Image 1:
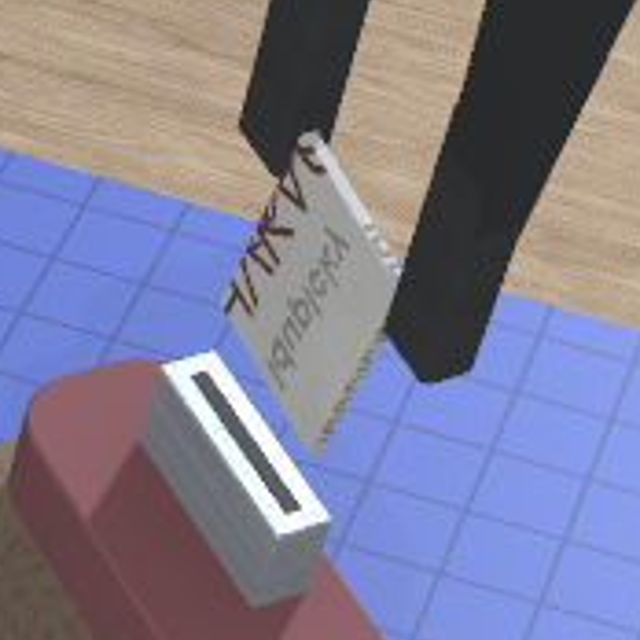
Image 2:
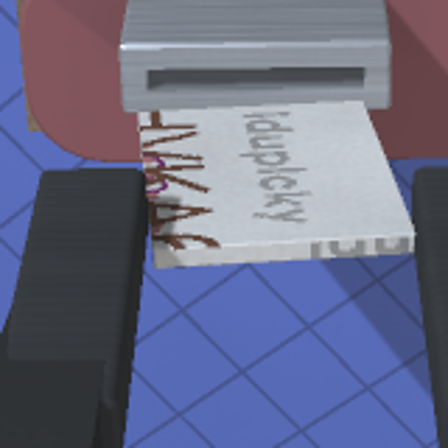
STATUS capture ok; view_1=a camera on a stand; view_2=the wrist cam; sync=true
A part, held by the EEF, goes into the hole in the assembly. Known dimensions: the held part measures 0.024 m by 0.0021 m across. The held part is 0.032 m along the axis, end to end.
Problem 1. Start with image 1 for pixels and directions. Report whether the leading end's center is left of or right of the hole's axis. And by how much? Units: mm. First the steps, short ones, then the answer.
Leading end at (270, 377), hole at (245, 441)
Gap along the axis ≈ 11.2 mm
Pushed straight in, it lands at (250, 437)
Its miss has a component of 3.6 px right
Scale that way ≈ 7.98 px/mm
Offset = 3.6 / 7.98 = 0.5 mm
Answer: 0.5 mm right
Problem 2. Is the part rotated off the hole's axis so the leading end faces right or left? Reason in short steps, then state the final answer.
Leading end at (270, 377)
30 mm back along its center line: (352, 220)
If it were straight, that would be at (327, 202)
The difference has a component of 29.4 px right
At about 8.61 px/mm, that's 29.4 / 8.61 = 3.4 mm
Its rear end leans asin(3.4 / 30) = 7° that way, so its leading end points left
Answer: Left
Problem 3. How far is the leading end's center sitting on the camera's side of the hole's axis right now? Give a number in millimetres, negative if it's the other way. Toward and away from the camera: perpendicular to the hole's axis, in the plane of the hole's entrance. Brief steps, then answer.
Image 1: leading end at (270, 377), hole at (245, 441)
Image 2: leading end at (251, 114), hole at (255, 78)
Let g be the gap along the axis, d the offset away from image 1's camera, and s the offset to the right in image 1
s ≈ 0.5 mm
In image 1 it looks 8.4 mm out along the axis: 0.69 g + 0.72 d = 8.4
In image 2 it looks 3.8 mm out along the axis: 0.42 g - 0.6 d - 0.68 s = 3.8
Solving: g = 11.2 mm, d = 0.9 mm
Answer: -0.9
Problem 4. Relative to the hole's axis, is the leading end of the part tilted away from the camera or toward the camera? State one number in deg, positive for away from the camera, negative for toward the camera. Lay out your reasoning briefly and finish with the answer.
If it were straight, the part would be seen about 45° from end-on
It's seen about 43° from end-on
Its rear end leans 45 - 43 = 2° toward the camera, so its leading end points away from the camera
Answer: 2
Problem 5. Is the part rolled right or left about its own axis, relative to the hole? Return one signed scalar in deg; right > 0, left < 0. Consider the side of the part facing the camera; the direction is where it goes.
-1
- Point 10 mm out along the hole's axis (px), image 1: (262, 387)
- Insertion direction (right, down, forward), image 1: [-0.15, 0.57, 0.81]
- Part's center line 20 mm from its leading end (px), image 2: (271, 195)
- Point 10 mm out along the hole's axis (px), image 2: (254, 117)
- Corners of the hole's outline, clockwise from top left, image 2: (146, 69), (364, 66), (364, 87), (147, 90)
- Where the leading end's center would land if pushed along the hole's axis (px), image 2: (252, 70)
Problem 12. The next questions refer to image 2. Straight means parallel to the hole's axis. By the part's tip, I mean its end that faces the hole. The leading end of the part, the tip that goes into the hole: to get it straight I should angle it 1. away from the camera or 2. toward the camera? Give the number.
2
